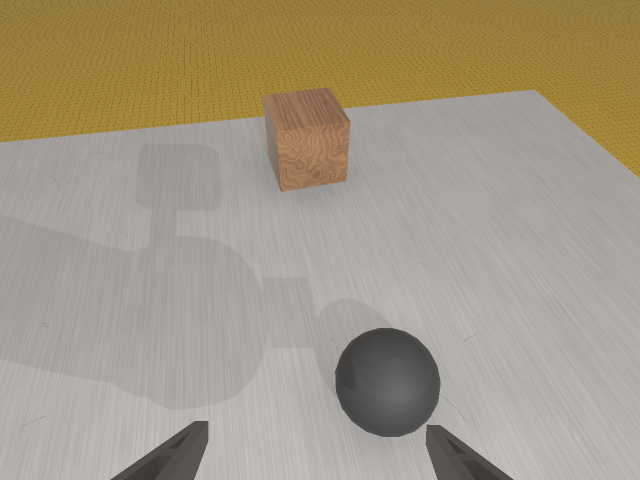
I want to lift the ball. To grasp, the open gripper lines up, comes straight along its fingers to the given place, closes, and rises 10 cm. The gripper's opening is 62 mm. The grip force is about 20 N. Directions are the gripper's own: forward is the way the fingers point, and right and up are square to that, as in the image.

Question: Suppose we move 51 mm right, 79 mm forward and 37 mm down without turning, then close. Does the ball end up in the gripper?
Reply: No

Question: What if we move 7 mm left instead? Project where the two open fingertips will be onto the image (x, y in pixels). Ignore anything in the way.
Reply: (183, 430) and (400, 434)

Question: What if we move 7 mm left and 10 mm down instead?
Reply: (185, 464) and (401, 468)

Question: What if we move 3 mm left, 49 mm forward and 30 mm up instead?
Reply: (233, 290) and (391, 293)

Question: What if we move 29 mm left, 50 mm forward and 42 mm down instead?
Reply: (171, 460) and (322, 463)

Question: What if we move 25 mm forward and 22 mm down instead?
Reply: (227, 452) and (405, 455)

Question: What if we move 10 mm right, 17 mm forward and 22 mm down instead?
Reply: (252, 467) and (440, 470)
